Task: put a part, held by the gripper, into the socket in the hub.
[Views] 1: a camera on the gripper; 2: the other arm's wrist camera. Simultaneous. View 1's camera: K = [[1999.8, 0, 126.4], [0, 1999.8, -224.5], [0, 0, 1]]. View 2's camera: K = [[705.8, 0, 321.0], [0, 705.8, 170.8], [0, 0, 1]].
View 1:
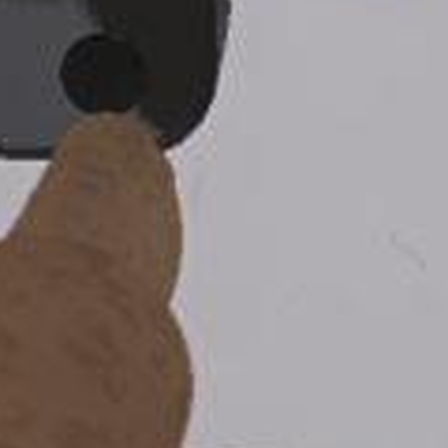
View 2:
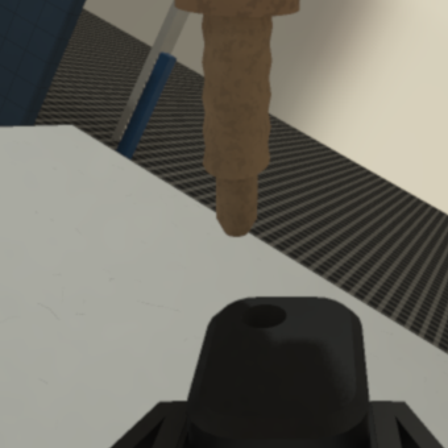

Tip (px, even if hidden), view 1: (139, 168)
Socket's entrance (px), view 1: (103, 75)
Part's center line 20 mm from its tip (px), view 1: (82, 295)
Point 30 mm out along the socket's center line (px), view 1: (36, 248)
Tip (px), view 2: (236, 231)
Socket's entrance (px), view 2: (264, 315)
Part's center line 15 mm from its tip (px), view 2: (237, 125)
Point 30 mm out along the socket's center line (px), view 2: (257, 103)
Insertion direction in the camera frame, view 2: [0.00, 0.94, 0.34]
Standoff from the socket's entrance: 11.5 mm
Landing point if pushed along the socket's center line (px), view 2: (239, 306)
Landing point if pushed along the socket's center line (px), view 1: (156, 108)
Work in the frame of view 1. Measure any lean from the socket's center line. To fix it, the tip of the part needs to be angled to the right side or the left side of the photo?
It needs to be angled to the left side.
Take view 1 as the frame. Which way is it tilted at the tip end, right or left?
right
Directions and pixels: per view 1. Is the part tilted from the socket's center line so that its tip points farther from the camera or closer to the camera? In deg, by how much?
0 degrees
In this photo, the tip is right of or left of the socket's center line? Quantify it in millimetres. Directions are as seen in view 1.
4.2 mm right
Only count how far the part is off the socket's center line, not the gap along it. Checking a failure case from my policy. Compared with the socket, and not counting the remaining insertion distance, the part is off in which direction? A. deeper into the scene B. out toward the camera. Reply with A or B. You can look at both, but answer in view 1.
A
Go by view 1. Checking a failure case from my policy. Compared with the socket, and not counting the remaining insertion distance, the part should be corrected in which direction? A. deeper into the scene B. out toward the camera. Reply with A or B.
B
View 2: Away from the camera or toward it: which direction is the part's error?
Away from the camera.
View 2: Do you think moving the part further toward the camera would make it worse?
No
